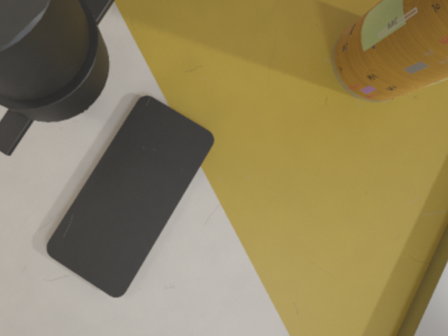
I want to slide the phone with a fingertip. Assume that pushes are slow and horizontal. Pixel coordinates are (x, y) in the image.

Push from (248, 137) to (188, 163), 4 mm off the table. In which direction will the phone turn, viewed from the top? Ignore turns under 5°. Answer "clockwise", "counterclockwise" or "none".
counterclockwise
